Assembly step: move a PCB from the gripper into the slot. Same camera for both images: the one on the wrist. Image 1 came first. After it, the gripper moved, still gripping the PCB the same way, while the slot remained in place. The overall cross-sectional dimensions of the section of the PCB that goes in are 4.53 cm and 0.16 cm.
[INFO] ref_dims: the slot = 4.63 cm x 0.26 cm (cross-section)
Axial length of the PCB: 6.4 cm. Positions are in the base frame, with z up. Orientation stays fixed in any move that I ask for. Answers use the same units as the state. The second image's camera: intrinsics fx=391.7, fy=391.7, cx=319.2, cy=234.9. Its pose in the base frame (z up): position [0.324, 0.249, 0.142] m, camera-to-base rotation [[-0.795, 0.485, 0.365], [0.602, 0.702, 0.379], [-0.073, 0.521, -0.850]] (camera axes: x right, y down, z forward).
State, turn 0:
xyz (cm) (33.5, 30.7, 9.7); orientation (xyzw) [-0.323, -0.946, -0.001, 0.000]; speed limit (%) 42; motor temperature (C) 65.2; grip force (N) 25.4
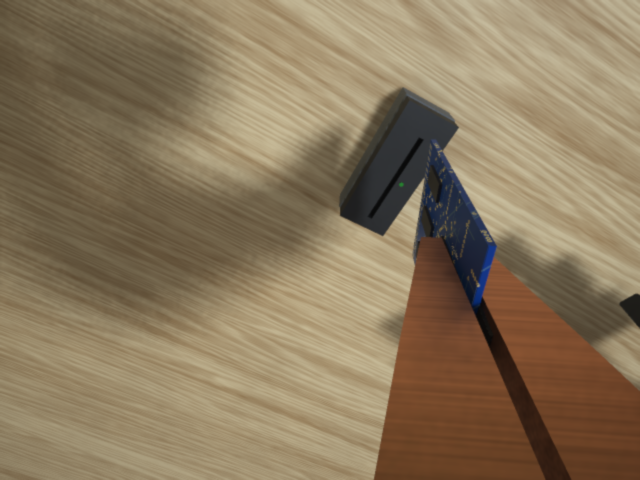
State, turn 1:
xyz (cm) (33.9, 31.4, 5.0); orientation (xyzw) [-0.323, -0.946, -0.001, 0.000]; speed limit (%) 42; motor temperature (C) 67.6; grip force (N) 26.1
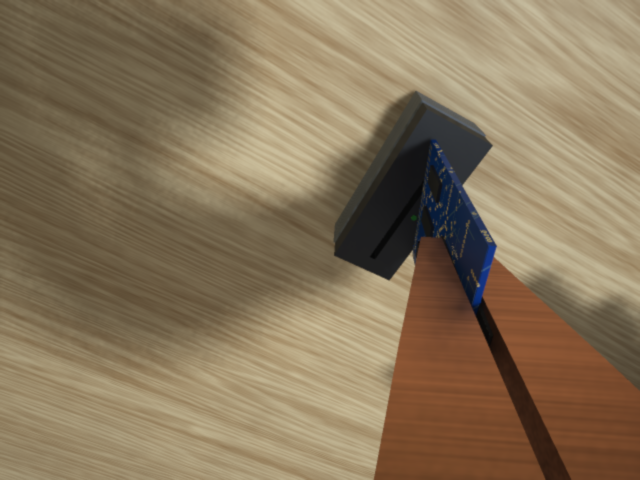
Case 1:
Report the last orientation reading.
[-0.323, -0.946, -0.001, 0.000]

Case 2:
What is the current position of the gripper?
(33.9, 31.4, 5.0)

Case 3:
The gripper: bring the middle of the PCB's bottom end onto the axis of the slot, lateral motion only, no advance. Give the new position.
(34.7, 31.5, 5.0)
